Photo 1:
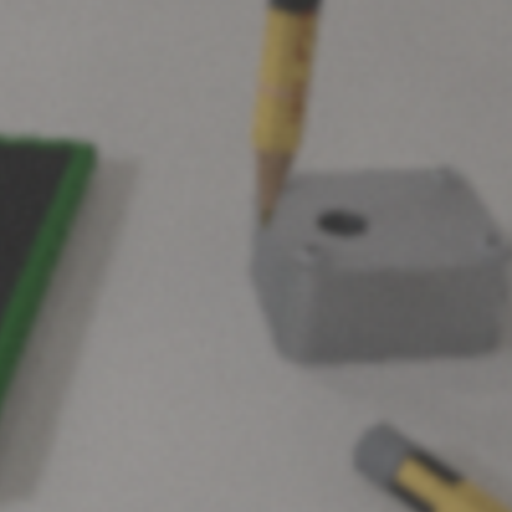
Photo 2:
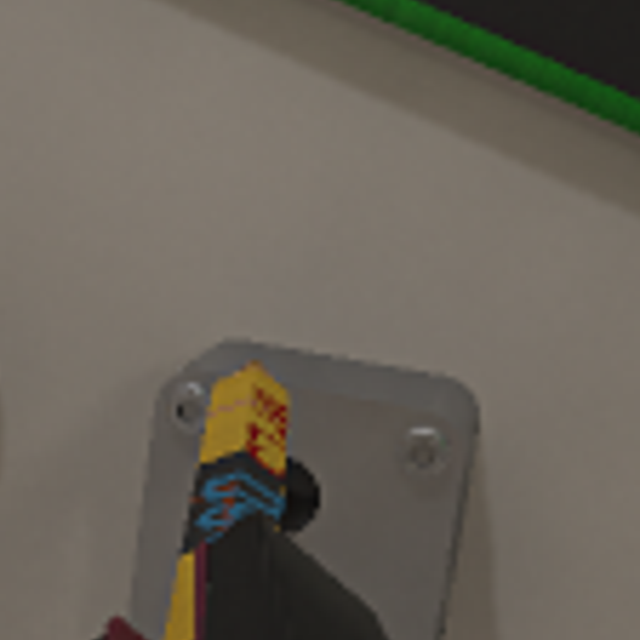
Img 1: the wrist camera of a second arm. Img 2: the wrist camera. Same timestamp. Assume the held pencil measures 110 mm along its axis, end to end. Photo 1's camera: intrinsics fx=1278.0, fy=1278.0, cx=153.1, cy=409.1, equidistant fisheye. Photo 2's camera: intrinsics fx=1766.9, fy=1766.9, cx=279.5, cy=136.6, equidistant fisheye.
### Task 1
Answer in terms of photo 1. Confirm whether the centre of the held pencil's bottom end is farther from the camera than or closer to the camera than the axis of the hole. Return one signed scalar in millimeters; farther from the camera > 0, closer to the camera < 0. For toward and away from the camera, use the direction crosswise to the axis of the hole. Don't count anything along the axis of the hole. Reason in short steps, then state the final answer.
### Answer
Photo 1: leading end at [264, 227], hole at [342, 223]
Photo 2: leading end at [255, 362], hole at [279, 495]
Let g be the gap along the axis, d the offset away from photo 1's camera, and s the offset to the right in photo 1
s ≈ -16.2 mm
In photo 1 it looks -2.8 mm out along the axis: 0.87 g + 0.49 d + 0.02 s = -2.8
In photo 2 it looks -13.2 mm across the axis (right is positive): 0.98 d + 0.21 s = -13.2
Solving: g = 2.8 mm, d = -10.0 mm
So: -10.0
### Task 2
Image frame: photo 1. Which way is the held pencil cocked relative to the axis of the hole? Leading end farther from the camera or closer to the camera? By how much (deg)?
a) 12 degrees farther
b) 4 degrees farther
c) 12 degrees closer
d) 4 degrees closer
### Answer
c
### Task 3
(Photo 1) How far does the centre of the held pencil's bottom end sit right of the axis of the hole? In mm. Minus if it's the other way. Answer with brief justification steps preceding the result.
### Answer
Leading end at [264, 227], hole at [342, 223]
Gap along the axis ≈ 2.7 mm
Pushed straight in, it lands at [263, 239]
Its miss has a component of 77.1 px left
Scale that way ≈ 4.77 px/mm
Offset = 77.1 / 4.77 = 16.2 mm
So: -16.2
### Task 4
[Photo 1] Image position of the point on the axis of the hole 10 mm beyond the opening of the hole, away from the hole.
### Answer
[347, 182]
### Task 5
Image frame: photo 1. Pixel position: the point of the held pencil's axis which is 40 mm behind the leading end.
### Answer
[290, 37]
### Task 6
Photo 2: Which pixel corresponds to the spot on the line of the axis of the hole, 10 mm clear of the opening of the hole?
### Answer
[263, 515]
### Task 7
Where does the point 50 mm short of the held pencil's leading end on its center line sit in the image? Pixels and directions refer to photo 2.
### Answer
[235, 510]
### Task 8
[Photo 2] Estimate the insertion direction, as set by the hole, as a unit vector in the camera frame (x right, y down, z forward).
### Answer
[0.20, -0.06, 0.98]
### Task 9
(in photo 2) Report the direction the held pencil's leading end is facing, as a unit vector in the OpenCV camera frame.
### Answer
[0.03, -0.19, 0.98]
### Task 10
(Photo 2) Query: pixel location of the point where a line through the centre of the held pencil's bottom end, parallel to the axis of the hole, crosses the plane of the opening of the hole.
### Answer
[259, 358]
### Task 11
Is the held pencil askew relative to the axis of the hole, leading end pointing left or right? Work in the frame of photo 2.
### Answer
Left
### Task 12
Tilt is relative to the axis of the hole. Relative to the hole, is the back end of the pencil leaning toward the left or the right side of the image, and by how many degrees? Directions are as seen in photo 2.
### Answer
Toward the right side, 10 degrees
